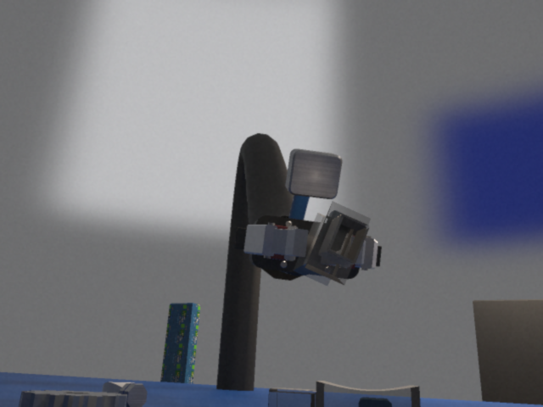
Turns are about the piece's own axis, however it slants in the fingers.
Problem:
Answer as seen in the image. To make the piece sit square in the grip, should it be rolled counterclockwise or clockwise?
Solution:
Counterclockwise
